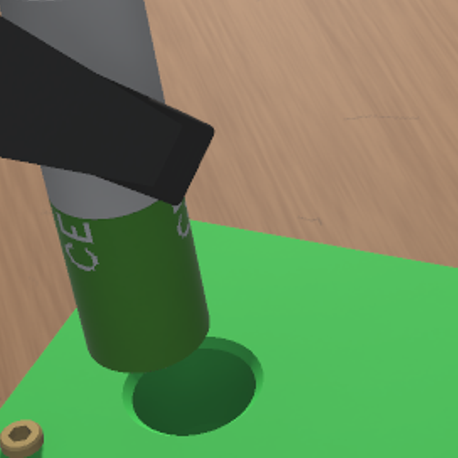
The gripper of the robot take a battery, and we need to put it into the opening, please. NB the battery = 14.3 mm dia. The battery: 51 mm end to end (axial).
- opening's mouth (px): (193, 384)
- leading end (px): (149, 333)
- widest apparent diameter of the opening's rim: 126 px
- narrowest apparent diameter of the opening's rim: 84 px
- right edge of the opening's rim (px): (254, 371)
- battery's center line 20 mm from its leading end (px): (117, 197)
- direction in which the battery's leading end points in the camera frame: [0.06, 0.84, 0.54]
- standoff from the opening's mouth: 12 mm
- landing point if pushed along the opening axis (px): (163, 408)
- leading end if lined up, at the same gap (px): (179, 310)

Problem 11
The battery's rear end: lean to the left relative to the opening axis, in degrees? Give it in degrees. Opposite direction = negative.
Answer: +2

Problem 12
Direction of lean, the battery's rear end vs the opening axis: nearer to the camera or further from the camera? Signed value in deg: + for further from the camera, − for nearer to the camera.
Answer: +1

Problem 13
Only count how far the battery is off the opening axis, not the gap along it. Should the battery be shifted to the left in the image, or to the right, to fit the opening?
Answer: It should be shifted to the right.

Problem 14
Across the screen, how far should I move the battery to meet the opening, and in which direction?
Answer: 4 mm to the right

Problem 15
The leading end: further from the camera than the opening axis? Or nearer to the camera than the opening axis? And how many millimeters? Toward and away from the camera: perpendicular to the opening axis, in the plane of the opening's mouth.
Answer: 3 mm nearer
